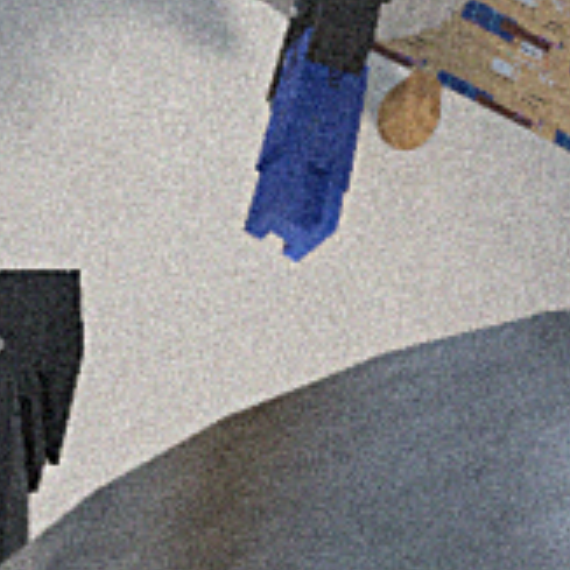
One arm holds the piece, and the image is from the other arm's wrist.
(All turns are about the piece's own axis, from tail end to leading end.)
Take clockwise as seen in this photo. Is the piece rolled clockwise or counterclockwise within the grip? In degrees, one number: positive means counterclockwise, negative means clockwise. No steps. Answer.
-21
